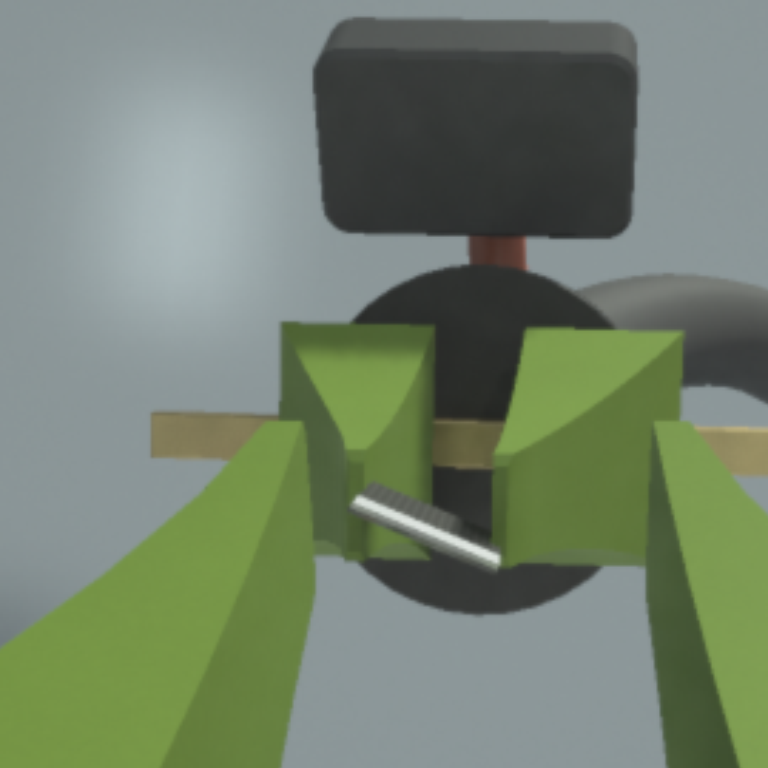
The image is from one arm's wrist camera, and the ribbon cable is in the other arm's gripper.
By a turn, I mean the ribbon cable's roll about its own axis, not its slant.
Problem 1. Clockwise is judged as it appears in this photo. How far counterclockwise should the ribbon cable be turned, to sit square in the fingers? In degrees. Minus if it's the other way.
22
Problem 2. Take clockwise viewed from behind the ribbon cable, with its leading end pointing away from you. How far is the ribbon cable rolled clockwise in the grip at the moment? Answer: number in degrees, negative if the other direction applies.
-22
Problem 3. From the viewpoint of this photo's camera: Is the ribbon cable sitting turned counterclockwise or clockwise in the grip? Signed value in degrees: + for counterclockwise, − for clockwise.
-22
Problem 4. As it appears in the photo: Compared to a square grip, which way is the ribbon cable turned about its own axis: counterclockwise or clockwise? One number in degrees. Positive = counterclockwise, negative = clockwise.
-22
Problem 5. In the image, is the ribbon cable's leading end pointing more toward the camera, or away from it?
Toward
